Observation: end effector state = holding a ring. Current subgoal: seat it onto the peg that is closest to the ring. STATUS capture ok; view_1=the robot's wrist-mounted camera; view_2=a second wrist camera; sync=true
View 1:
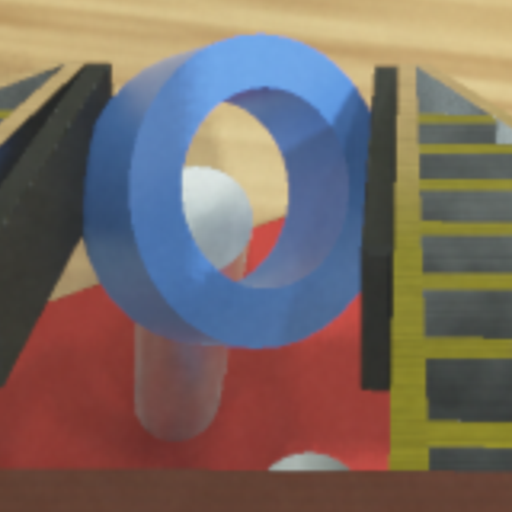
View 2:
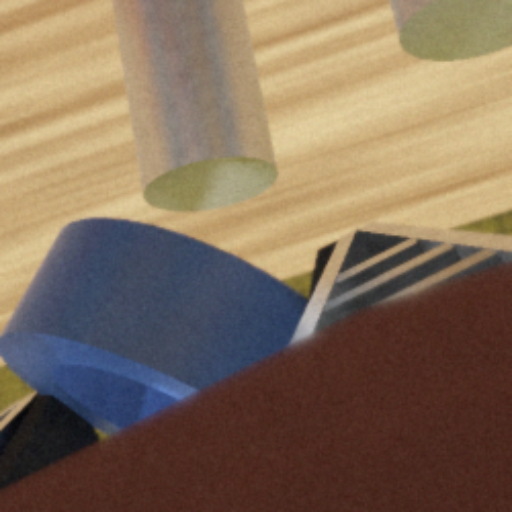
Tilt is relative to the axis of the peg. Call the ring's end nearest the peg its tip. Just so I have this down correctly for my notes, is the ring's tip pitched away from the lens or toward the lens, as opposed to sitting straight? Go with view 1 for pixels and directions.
Away
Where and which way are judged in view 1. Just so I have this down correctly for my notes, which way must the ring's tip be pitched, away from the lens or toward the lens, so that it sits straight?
Toward
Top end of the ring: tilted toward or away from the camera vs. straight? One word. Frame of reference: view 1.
toward
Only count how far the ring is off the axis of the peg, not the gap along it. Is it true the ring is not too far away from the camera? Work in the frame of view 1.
Yes
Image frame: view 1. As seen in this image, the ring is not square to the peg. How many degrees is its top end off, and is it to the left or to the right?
29 degrees, to the right
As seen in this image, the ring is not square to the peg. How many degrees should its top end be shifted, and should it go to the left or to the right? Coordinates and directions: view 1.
29 degrees, to the left
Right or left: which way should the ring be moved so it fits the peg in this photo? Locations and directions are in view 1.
left
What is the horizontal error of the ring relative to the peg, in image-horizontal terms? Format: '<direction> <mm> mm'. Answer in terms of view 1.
right 1.2 mm
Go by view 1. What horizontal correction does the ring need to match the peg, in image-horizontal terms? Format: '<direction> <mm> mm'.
left 1.2 mm
